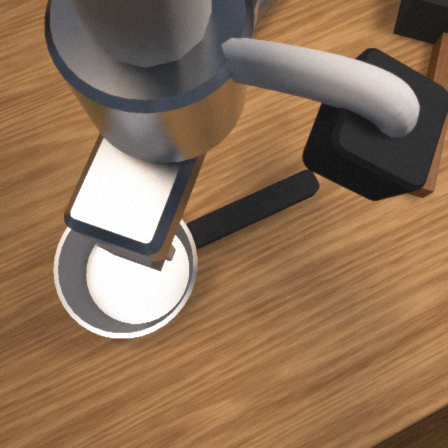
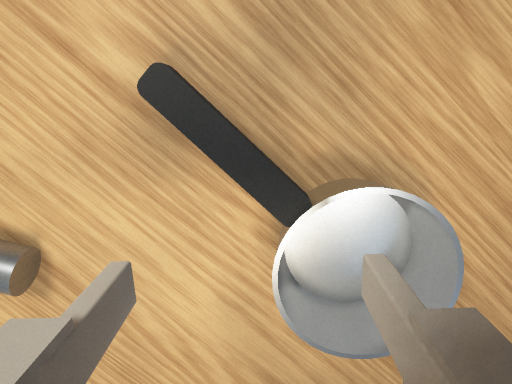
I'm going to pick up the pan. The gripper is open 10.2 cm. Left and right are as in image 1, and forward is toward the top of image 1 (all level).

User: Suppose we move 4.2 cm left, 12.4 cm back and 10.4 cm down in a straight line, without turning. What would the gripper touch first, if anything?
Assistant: The pan
